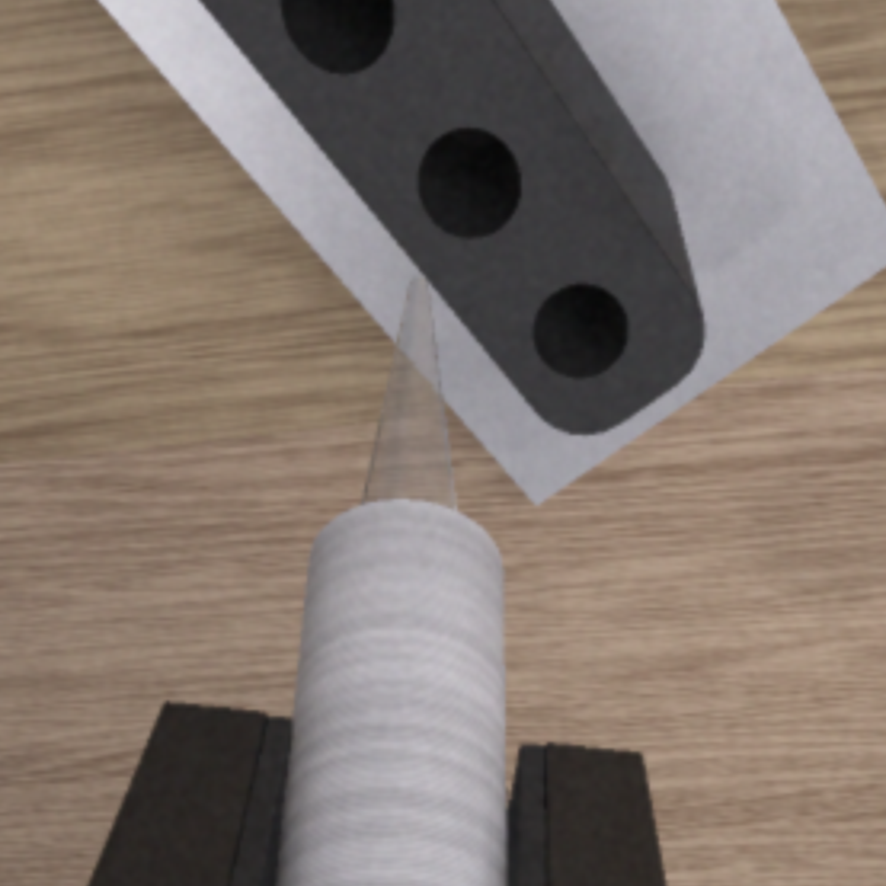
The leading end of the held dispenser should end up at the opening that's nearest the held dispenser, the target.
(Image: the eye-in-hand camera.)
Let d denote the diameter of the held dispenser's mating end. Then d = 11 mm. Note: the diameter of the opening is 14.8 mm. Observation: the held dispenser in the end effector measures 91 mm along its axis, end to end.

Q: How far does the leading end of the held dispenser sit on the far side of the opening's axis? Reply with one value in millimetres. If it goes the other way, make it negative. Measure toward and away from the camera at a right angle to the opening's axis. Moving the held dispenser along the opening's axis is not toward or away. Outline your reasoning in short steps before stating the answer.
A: Leading end at [418, 285], opening at [469, 184]
Gap along the axis ≈ 43.4 mm
Pushed straight in, it lands at [437, 162]
Its miss has a component of 15.9 px toward the camera
Scale that way ≈ 7.61 px/mm
Offset = 15.9 / 7.61 = 2.1 mm
So: -2.1

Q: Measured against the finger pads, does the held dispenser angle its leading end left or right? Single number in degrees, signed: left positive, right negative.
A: 3

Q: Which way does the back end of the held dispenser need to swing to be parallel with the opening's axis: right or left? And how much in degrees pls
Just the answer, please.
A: Left, 3°

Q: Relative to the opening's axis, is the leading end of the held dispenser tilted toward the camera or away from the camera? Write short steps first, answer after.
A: If it were straight, the held dispenser would be seen about 22° from end-on
It's seen about 35° from end-on
Its back end leans 35 - 22 = 13° away from the camera, so its leading end points toward the camera
So: Toward
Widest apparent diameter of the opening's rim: 112 px
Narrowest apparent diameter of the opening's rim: 104 px
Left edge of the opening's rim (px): [417, 175]
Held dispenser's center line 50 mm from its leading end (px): [404, 617]
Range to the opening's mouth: 19.6 cm
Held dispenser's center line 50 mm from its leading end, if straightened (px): [383, 515]
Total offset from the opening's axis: 5.3 mm
